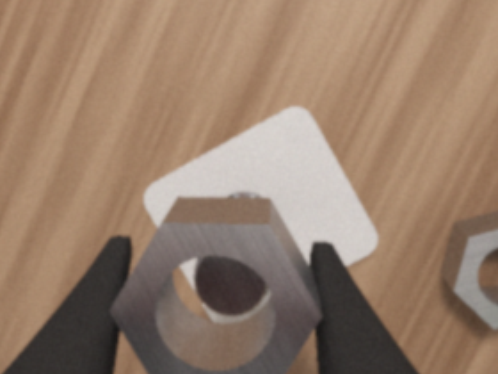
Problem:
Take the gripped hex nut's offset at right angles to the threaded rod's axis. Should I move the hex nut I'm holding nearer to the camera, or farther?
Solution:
I should move it farther.

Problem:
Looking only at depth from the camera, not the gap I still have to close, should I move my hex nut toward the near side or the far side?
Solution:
Toward the far side.
